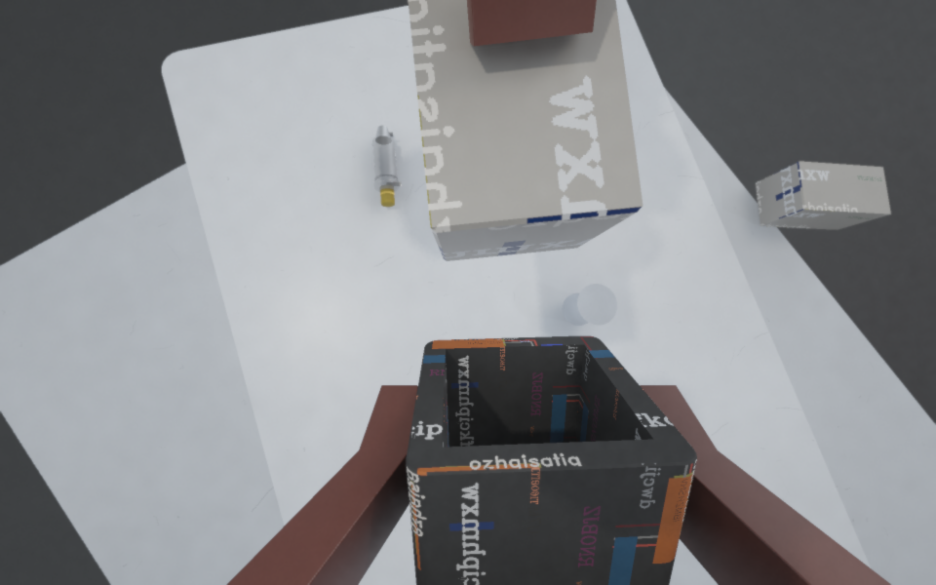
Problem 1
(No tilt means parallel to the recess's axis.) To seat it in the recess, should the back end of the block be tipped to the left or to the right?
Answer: right
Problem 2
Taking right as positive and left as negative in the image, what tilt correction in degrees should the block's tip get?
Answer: -8°
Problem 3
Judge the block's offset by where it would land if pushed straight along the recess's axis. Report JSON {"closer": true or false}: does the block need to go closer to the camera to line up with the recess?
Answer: {"closer": true}
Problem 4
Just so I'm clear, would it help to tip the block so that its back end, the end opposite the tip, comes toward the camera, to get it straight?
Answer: Yes
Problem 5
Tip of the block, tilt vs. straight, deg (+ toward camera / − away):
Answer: 21°
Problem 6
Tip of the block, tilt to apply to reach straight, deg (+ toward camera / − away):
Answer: -21°
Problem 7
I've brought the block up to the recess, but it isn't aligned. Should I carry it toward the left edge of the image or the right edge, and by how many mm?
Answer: The right edge, 2.7 mm
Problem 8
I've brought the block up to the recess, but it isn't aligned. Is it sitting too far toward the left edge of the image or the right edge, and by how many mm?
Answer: The left edge, 2.7 mm
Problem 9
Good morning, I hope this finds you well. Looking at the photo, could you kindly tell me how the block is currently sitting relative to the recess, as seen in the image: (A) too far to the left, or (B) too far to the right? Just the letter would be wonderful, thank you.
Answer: A
